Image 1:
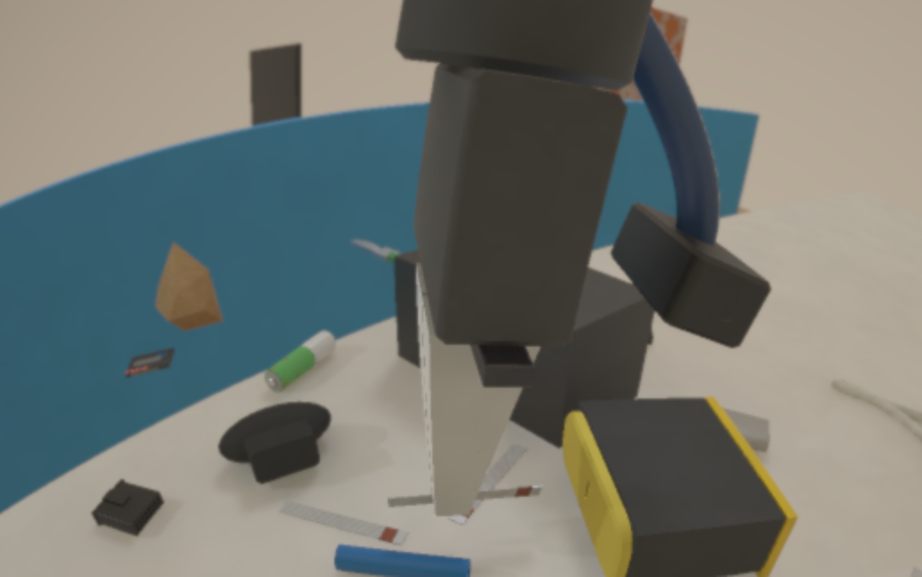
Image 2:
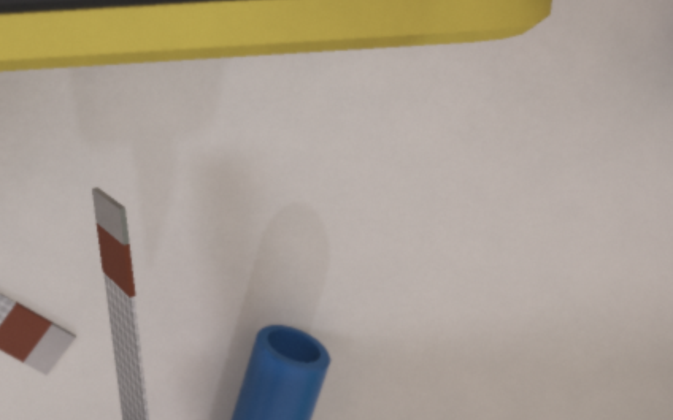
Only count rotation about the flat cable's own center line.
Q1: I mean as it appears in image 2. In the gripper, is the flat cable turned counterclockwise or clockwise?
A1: counterclockwise

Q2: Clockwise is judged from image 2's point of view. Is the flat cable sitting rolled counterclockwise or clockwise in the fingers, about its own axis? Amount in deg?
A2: counterclockwise, 21°

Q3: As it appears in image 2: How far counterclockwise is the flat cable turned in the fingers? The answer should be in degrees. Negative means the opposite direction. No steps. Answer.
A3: 21

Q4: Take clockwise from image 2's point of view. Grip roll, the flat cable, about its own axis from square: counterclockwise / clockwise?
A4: counterclockwise
